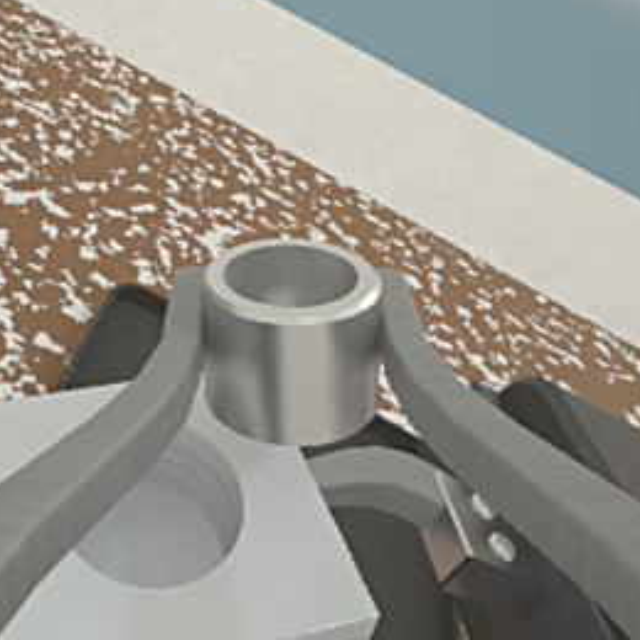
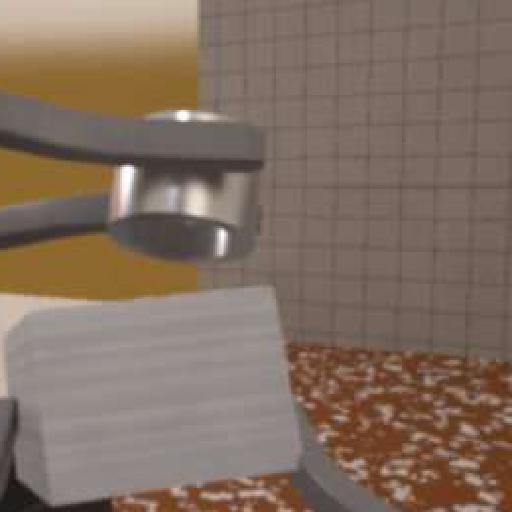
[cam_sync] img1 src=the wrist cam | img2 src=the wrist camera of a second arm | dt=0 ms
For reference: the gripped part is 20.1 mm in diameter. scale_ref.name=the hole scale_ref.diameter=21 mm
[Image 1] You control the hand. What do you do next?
Tilt the gripped part's back end 13 degrees right and 13 degrees towards the camera, pivoting on its leading end. Shift the gripped part 12.5 mm left and 12.9 mm towards the camera. Then push it straight in.
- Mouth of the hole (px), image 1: (149,495)
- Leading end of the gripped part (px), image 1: (290,391)
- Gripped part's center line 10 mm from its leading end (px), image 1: (290,312)
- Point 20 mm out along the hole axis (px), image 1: (175,365)
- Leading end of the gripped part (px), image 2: (179,239)
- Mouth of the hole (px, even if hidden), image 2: (124,313)
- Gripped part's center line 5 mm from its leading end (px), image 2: (183,206)
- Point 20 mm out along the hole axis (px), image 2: (106,190)
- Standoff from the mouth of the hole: 7.7 mm
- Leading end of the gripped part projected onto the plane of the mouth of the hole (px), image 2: (188,295)
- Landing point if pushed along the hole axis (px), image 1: (277,436)

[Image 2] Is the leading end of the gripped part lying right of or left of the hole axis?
Right

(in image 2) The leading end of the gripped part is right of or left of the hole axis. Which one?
Right
